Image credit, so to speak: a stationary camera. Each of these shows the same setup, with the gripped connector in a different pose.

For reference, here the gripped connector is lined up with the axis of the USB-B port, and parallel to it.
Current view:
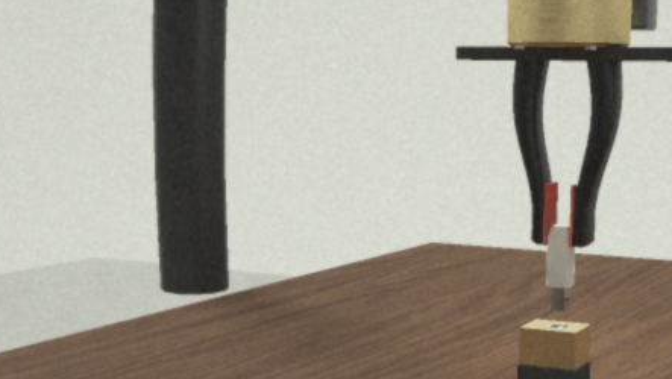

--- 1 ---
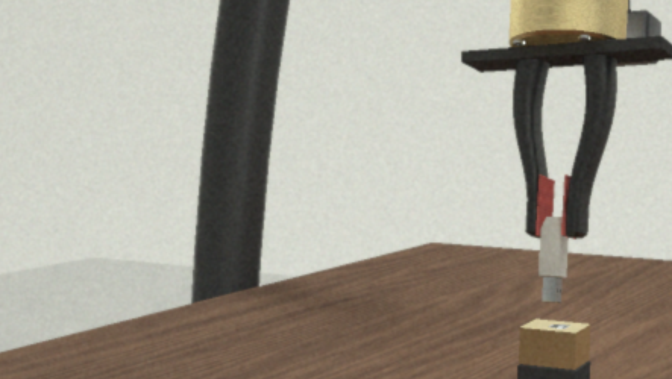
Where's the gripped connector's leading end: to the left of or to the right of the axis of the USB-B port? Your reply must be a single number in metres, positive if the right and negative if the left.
-0.0043
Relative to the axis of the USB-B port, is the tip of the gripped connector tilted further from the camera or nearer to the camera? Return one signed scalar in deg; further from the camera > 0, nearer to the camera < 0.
-13
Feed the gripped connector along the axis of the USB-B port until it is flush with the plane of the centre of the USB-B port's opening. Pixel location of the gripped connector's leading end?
(550, 325)
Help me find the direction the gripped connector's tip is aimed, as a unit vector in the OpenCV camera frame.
[-0.05, 1.00, 0.04]

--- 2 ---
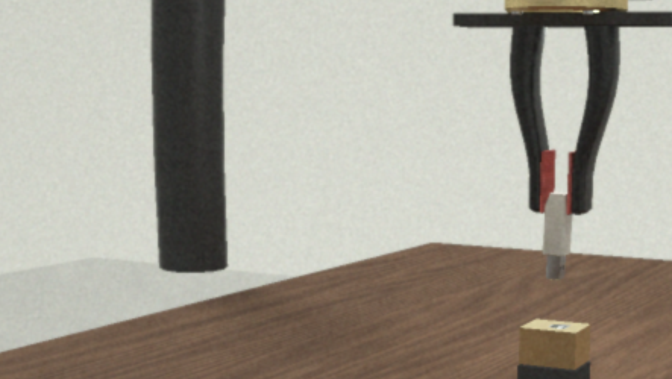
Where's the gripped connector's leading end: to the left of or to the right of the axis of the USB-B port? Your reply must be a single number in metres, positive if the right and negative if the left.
-0.0028
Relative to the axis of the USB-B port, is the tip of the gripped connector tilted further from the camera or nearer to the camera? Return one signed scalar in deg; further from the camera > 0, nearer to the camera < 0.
+1
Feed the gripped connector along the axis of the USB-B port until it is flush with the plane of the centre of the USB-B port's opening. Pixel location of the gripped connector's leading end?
(553, 325)
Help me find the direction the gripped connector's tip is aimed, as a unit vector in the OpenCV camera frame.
[-0.05, 0.96, 0.28]

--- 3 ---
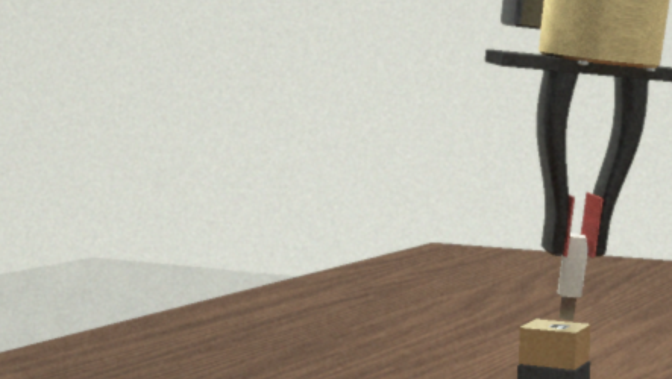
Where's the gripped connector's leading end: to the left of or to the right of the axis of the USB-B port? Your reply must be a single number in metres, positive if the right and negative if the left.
+0.0034
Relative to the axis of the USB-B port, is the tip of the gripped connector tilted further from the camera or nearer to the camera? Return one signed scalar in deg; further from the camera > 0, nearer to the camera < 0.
+3
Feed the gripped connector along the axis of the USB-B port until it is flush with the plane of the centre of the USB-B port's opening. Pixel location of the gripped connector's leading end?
(566, 323)
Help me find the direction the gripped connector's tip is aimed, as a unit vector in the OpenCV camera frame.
[-0.11, 0.94, 0.32]
